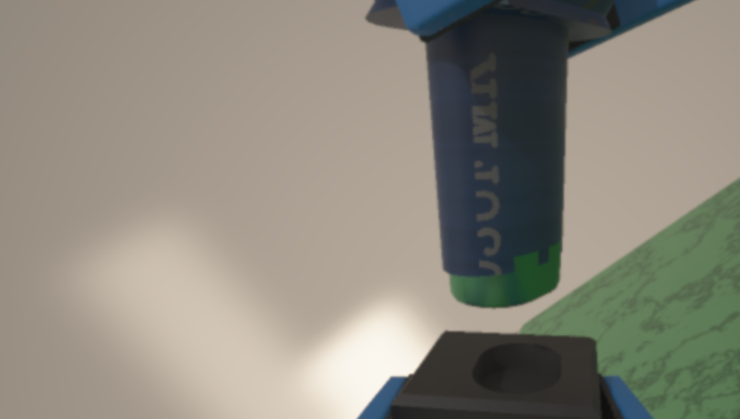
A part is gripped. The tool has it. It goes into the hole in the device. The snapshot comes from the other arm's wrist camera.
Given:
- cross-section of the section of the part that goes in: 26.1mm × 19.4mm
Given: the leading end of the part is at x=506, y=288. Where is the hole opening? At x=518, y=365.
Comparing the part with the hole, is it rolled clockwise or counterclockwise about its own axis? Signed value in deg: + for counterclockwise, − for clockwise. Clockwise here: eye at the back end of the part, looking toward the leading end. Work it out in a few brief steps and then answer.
Across its leading end, its midline runs from x=474, y=281 to x=541, y=297
Matched to the hole, that would run from x=465, y=287 to x=549, y=290
So it's rolled about 30° clockwise
Answer: -30
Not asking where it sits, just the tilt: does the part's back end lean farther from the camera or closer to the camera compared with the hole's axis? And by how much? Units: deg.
2° closer
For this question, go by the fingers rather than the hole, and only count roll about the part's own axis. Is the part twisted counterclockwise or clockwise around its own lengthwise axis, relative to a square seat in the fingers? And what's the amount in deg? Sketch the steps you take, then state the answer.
Across its leading end, its midline runs from x=474, y=281 to x=541, y=297
Square in the fingers, that would run from x=465, y=286 to x=548, y=290
So it's rolled about 27° clockwise
Answer: 27° clockwise
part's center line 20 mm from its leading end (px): x=504, y=193
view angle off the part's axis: 71°
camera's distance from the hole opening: 11.2 cm
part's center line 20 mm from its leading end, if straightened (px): x=505, y=193
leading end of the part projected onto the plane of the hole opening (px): x=507, y=364
